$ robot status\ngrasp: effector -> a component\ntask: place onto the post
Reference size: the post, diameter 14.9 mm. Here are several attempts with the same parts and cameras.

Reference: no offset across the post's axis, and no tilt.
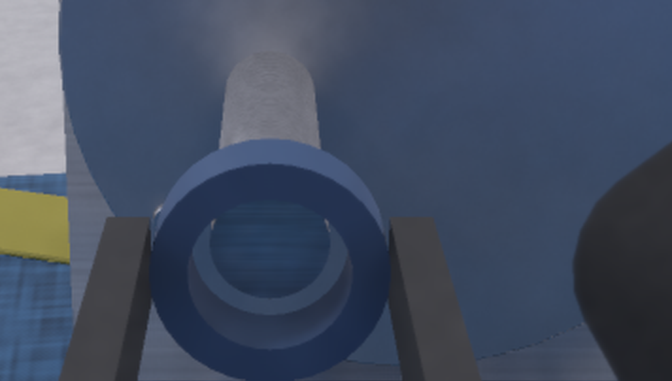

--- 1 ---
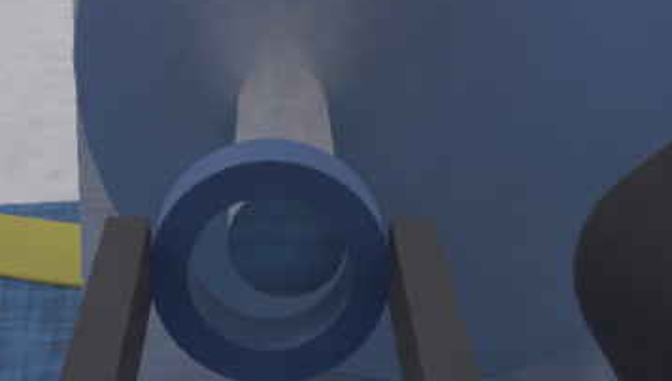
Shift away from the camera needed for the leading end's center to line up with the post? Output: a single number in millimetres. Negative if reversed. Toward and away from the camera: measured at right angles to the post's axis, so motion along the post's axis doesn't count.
0

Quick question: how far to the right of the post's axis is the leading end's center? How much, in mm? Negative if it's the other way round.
-2

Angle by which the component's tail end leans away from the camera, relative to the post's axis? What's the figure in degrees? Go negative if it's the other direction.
0
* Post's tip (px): (286, 242)
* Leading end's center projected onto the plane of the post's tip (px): (269, 241)
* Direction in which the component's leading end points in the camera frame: [0.00, -0.19, 0.98]

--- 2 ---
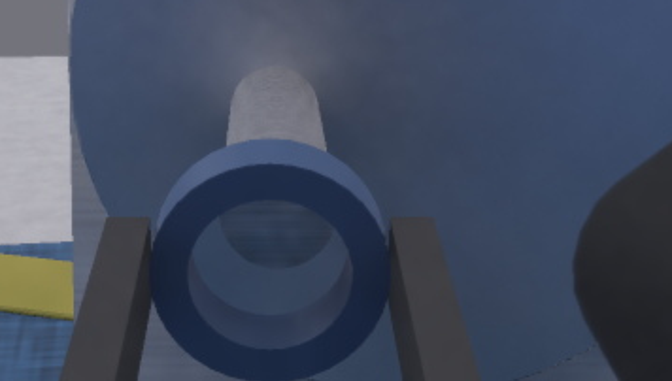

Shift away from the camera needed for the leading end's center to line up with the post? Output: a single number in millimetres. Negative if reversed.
-3

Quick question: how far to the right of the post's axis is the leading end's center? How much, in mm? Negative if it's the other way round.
-1

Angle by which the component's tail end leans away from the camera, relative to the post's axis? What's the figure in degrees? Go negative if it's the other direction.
+7
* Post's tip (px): (278, 211)
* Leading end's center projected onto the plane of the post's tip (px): (269, 235)
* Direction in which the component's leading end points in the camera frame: [0.00, -0.23, 0.97]

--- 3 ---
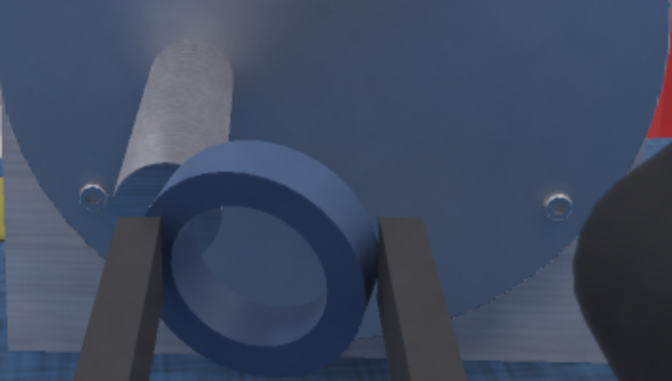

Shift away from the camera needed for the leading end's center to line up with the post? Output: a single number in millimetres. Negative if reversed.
+4

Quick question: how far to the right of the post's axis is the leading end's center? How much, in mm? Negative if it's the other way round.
+13

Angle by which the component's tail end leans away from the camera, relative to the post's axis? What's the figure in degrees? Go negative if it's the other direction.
+9
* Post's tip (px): (165, 214)
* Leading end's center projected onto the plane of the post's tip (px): (267, 197)
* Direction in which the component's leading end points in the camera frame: [0.30, -0.34, 0.89]
